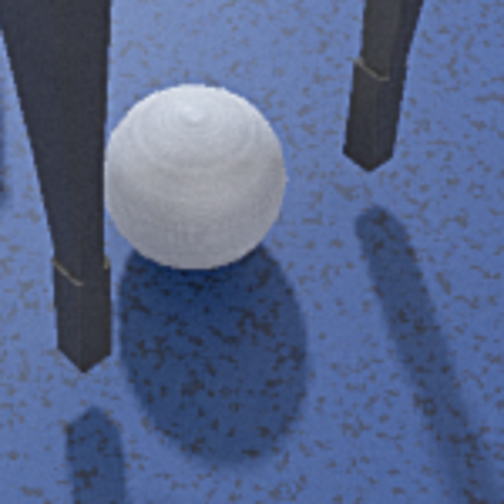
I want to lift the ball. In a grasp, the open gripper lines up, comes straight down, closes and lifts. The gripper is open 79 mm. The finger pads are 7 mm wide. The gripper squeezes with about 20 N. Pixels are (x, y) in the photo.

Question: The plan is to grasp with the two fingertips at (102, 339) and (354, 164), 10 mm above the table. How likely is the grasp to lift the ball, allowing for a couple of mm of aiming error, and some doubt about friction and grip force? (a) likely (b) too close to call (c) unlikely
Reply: b
